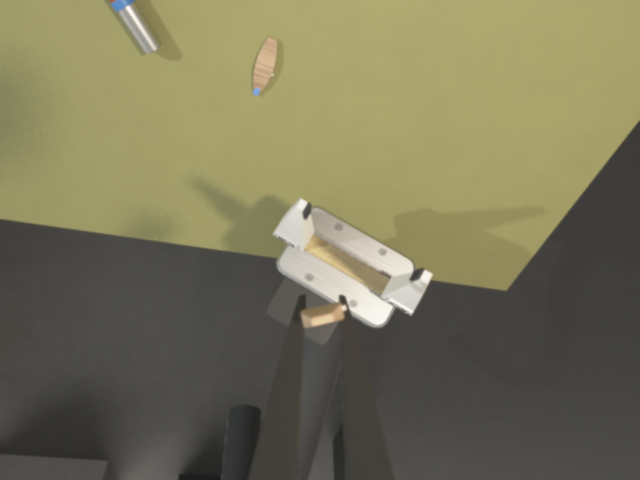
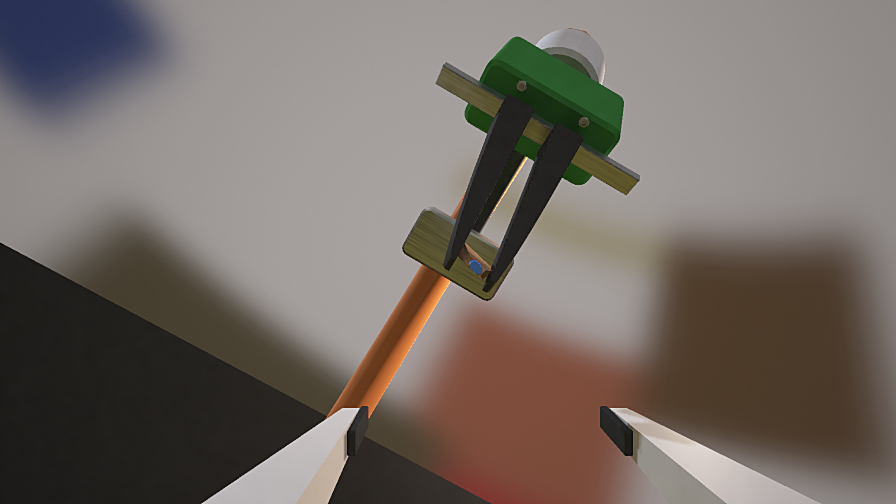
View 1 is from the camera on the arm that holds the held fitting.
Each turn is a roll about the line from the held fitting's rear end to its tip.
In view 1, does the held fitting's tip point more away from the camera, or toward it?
Away

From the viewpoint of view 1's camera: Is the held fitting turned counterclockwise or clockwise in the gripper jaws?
Counterclockwise

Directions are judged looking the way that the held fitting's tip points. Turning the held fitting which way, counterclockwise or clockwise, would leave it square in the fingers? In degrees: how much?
13° clockwise

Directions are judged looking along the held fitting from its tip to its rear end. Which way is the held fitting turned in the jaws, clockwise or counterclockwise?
Clockwise

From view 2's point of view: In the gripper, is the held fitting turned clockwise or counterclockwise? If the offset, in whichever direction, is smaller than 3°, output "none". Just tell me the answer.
Clockwise
